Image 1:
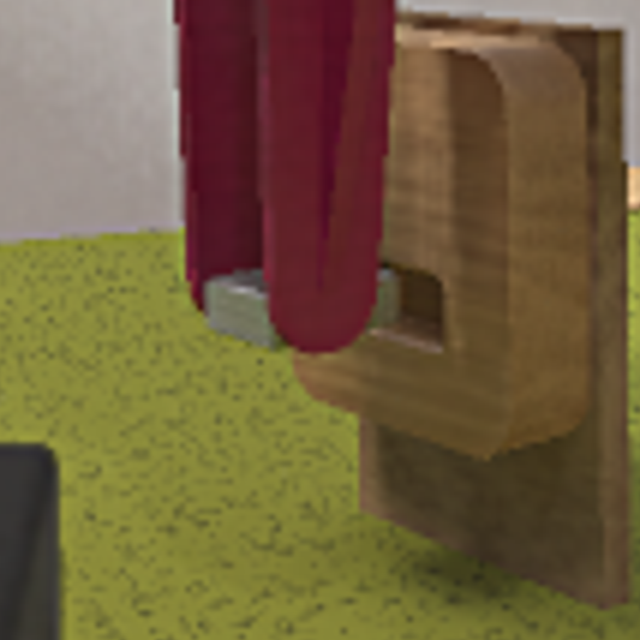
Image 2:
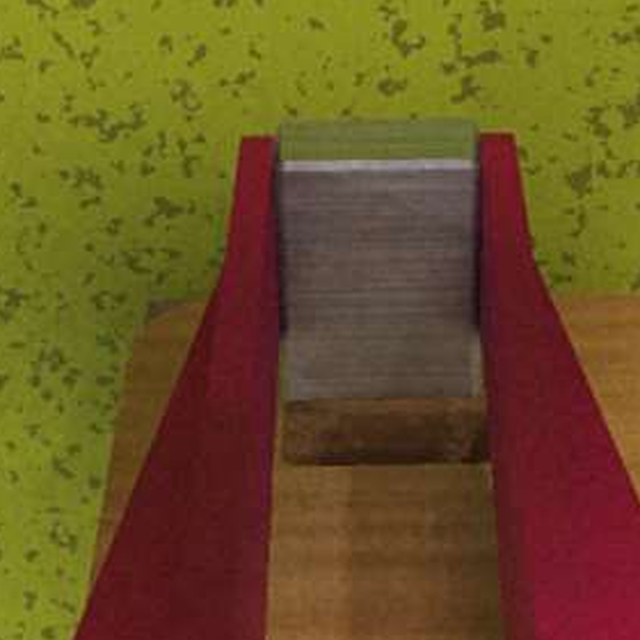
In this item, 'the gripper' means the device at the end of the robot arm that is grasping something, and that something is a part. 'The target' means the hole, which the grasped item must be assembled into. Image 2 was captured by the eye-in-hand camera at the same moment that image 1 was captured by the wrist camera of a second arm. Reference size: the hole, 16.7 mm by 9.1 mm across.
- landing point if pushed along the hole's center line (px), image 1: (400, 281)
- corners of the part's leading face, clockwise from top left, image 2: (291, 354), (469, 351), (473, 398), (289, 401)
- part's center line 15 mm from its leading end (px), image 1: (271, 308)
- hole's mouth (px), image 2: (390, 421)
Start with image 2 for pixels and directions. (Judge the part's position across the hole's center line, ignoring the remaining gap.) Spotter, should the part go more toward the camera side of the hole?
No
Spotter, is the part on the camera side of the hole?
Yes
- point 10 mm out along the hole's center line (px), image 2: (388, 311)
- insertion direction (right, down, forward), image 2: [0.01, 0.90, 0.44]
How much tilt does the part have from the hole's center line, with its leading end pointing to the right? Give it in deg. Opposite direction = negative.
0
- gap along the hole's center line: 6.3 mm
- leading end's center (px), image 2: (380, 376)
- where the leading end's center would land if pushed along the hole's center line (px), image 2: (381, 445)
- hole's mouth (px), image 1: (398, 302)
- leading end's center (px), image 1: (363, 289)
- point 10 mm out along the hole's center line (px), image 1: (339, 315)
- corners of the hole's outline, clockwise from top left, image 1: (356, 258), (440, 279), (441, 349), (358, 324)
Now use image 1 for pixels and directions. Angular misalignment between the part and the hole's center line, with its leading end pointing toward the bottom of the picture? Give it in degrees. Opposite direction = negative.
0
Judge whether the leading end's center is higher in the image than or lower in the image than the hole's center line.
higher
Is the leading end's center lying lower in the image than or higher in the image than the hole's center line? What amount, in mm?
2.6 mm higher
